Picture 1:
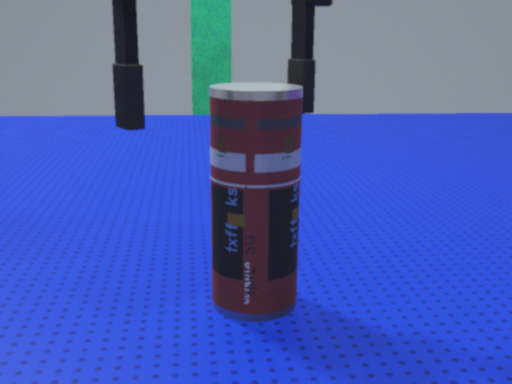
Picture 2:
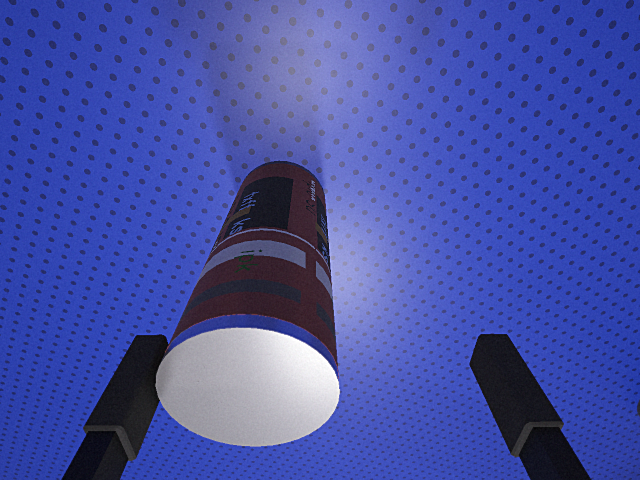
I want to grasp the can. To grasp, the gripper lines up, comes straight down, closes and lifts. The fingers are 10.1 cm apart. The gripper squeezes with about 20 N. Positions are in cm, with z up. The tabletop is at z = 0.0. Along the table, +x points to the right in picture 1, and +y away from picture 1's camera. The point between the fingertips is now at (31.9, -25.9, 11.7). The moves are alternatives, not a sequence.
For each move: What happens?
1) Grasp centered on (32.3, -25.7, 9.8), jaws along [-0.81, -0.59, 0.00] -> It's held firmly, and lifts cleanly.
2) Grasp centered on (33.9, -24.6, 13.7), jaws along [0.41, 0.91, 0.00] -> The fingers miss it, and close on air.
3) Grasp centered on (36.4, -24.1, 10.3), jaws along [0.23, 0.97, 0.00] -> It slips out as the fingers close.
